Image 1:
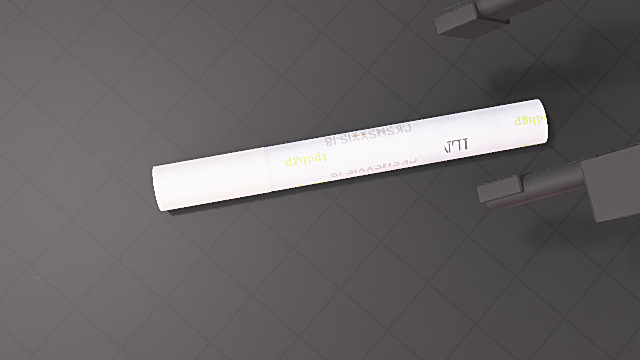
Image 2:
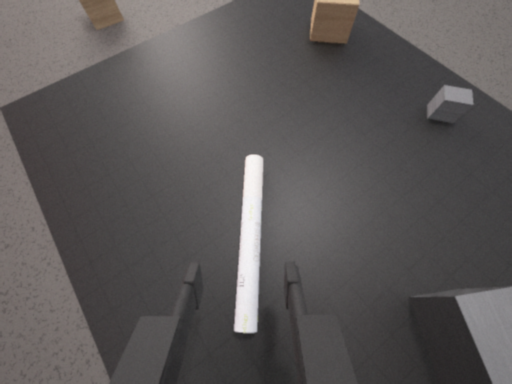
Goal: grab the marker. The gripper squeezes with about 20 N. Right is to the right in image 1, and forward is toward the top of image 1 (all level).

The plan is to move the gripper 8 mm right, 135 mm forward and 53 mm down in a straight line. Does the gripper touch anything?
Yes.
